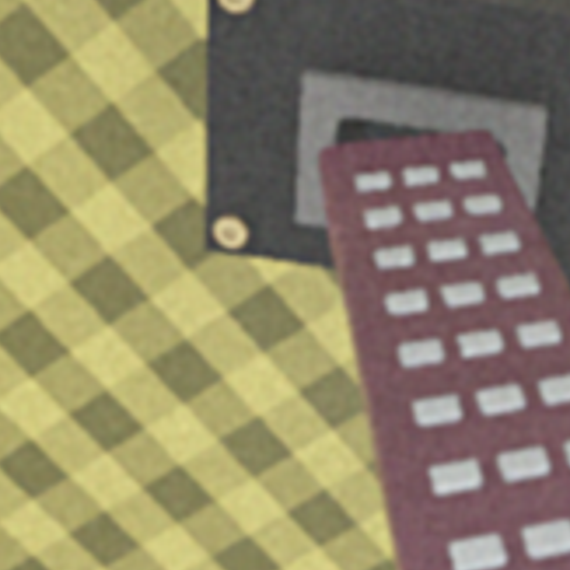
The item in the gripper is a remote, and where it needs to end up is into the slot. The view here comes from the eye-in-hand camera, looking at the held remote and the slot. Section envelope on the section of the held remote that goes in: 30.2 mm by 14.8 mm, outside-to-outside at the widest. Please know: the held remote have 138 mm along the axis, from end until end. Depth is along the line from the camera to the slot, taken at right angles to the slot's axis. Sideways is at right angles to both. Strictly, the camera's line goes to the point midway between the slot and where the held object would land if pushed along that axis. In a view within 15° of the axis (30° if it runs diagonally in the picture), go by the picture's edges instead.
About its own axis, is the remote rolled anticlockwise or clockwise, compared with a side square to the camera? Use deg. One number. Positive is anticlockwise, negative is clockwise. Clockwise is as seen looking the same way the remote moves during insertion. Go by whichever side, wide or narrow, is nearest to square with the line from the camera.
-12.1

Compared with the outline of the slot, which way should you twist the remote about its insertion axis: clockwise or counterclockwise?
Twist it clockwise.

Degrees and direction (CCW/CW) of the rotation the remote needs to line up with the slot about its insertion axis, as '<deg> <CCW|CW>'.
9.4 CW

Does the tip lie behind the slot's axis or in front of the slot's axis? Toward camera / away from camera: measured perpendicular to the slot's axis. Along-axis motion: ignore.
in front

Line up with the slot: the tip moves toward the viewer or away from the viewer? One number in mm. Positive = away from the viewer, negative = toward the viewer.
+4.1

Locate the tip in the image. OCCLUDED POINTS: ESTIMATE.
(408, 172)

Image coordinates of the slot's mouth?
(418, 168)

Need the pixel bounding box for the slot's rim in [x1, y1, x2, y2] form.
[331, 114, 508, 221]

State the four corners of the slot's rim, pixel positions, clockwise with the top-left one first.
(335, 114), (508, 140), (498, 221), (331, 196)

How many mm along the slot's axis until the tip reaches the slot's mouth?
14.0 mm

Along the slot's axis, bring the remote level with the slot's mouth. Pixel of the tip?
(421, 146)

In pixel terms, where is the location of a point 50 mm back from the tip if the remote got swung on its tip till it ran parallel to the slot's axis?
(348, 296)
